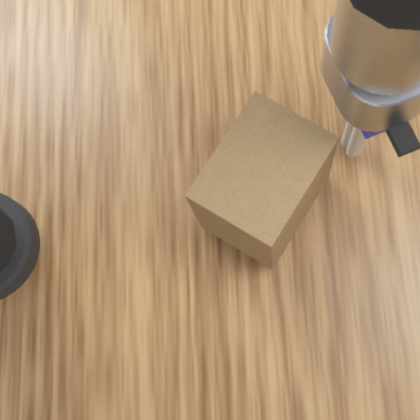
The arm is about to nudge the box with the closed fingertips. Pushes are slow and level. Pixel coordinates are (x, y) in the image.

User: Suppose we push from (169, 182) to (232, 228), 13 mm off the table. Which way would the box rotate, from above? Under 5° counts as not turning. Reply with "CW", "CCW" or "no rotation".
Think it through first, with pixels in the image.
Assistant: In the image, it goes mostly right.
The center of mass is at (264, 186). Projected to the push's height, it's at (265, 198).
The push's line passes below the center of mass.
Pushing right, below the center of mass, turns it counterclockwise.
Answer: CCW
